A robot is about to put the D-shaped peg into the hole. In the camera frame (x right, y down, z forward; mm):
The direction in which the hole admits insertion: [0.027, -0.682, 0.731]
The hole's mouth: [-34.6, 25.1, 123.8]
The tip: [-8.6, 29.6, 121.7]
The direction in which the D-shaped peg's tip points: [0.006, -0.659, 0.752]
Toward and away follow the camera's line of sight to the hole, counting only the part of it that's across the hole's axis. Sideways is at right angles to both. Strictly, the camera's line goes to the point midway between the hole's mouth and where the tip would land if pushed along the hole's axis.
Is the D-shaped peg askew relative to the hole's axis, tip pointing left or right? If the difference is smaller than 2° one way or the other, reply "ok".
ok

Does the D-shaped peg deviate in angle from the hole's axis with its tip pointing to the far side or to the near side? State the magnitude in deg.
far side, 2°

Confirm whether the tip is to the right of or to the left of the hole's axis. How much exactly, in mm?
right, 26 mm
